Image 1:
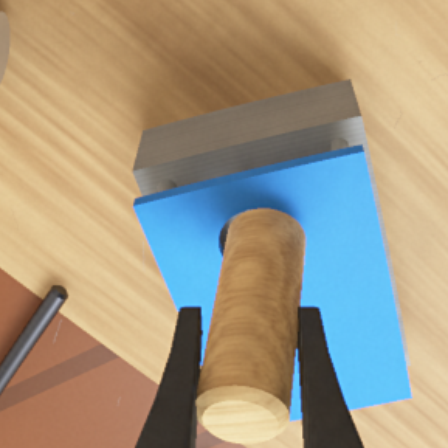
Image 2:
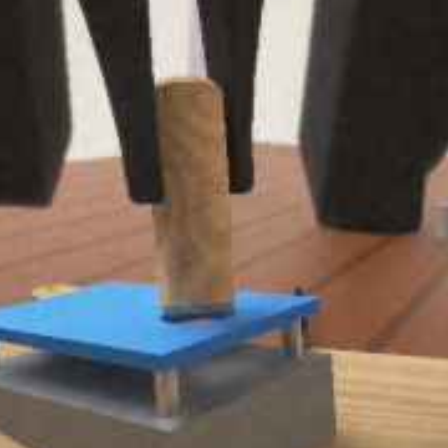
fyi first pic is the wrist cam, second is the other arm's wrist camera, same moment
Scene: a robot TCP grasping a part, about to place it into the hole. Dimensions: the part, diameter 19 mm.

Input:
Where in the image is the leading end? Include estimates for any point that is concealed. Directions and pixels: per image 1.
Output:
(267, 233)
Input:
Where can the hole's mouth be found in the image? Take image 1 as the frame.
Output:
(257, 242)
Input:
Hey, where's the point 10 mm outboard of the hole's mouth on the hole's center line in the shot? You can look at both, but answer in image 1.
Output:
(258, 266)
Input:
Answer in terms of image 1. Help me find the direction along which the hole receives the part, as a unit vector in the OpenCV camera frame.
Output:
[0.00, -0.67, 0.75]
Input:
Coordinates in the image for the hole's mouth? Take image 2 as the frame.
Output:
(199, 314)
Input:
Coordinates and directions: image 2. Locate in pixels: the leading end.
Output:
(198, 312)
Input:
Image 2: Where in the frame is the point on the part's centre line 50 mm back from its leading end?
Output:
(184, 106)
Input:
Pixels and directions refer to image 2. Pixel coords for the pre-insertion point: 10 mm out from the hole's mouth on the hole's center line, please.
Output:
(195, 274)
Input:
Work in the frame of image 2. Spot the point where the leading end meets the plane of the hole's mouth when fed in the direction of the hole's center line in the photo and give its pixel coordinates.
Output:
(199, 318)
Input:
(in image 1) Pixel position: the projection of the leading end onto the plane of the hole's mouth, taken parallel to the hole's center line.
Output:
(267, 229)
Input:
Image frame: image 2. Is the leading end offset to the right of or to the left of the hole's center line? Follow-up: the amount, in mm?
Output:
Left, 0.1 mm
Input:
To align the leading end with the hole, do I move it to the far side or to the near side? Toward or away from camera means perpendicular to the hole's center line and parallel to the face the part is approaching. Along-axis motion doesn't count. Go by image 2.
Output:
Far side
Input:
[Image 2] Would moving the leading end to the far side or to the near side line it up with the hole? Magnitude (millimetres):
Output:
Far side, 4.4 mm
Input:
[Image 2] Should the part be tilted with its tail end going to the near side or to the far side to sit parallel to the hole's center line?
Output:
Near side
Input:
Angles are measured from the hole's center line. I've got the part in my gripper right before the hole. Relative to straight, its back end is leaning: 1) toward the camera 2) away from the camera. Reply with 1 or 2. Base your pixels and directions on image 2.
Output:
2
